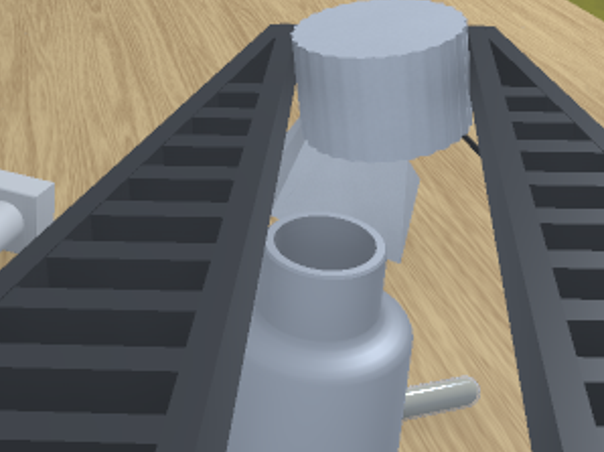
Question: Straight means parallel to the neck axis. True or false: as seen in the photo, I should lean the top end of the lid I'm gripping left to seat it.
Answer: False
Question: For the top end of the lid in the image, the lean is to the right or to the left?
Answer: left
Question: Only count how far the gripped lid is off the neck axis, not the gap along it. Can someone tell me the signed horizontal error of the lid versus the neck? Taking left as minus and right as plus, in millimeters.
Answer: +9.4 mm
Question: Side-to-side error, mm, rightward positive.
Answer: 9.4 mm
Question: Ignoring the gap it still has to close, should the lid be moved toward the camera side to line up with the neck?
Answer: No
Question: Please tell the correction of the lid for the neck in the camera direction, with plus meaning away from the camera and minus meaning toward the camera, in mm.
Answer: +18.5 mm
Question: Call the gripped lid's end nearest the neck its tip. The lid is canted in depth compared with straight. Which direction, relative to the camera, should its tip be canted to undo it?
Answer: Toward the camera
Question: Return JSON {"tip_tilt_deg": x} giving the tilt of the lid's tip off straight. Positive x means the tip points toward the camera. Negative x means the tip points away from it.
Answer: {"tip_tilt_deg": -2}
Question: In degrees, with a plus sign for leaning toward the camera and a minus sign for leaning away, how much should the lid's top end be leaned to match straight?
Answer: -2°
